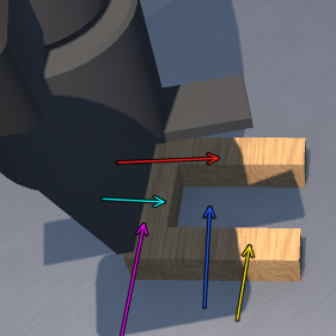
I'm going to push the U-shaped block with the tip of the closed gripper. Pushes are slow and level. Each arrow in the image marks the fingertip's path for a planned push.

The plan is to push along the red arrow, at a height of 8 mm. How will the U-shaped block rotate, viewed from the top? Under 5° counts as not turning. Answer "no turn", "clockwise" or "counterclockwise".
clockwise
